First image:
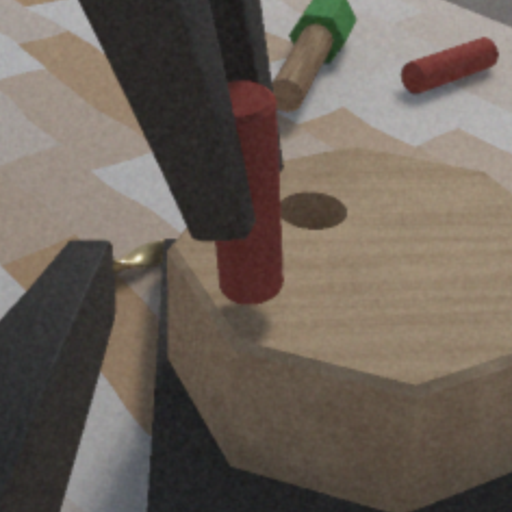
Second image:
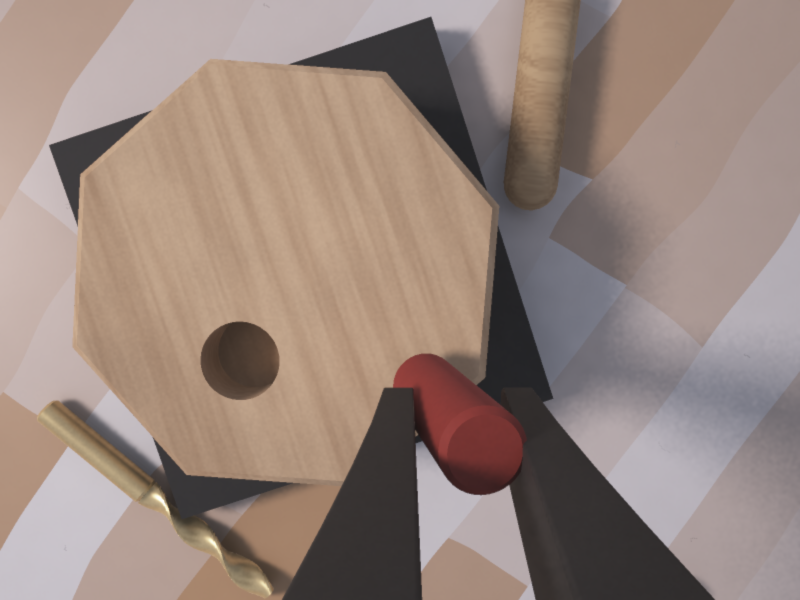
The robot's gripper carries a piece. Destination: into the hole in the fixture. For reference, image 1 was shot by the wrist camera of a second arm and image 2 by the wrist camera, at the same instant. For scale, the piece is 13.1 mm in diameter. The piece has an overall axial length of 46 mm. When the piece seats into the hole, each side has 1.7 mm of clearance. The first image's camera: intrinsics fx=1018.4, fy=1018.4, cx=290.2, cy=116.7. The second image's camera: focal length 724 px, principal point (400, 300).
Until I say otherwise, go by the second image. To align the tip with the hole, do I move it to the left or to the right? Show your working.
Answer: Tip at (424, 384), hole at (240, 360)
Gap along the axis ≈ 4.7 mm
Pushed straight in, it lands at (423, 380)
Its miss has a component of 183.3 px to the right
Scale that way ≈ 4.79 px/mm
Offset = 183.3 / 4.79 = 38.3 mm
So: left
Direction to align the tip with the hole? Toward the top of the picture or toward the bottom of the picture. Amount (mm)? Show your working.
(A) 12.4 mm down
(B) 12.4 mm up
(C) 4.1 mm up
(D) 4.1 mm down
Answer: Tip at (424, 384), hole at (240, 360)
Gap along the axis ≈ 4.7 mm
Pushed straight in, it lands at (423, 380)
Its miss has a component of 19.4 px toward the bottom of the picture
Scale that way ≈ 4.76 px/mm
Offset = 19.4 / 4.76 = 4.1 mm
So: C
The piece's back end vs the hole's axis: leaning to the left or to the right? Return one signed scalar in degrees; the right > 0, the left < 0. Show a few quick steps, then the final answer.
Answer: Tip at (424, 384)
30 mm back along its center line: (459, 423)
If it were straight, that would be at (430, 417)
The difference has a component of 28.8 px to the right
At about 6.2 px/mm, that's 28.8 / 6.2 = 4.6 mm
Its back end leans asin(4.6 / 30) = 9° that way, so its tip points to the left
So: 9
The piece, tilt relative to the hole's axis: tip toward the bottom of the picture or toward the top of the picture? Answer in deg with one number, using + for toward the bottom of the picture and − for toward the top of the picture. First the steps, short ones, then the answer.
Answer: Tip at (424, 384)
30 mm back along its center line: (459, 423)
If it were straight, that would be at (430, 417)
The difference has a component of 6.3 px toward the bottom of the picture
At about 6.13 px/mm, that's 6.3 / 6.13 = 1.0 mm
Its back end leans asin(1.0 / 30) = 2° that way, so its tip points toward the top of the picture
So: -2
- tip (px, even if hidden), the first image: (251, 285)
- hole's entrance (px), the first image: (312, 210)
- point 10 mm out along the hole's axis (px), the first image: (314, 173)
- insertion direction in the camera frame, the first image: [-0.05, 0.89, 0.46]
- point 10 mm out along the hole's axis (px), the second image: (228, 368)
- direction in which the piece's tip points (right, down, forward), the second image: [-0.15, -0.10, 0.98]
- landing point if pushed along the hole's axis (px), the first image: (250, 303)
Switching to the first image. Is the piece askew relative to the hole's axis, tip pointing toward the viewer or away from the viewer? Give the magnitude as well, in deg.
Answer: away, 8°
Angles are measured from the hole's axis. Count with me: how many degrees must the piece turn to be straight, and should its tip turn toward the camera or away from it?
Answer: 8 degrees, toward the camera.
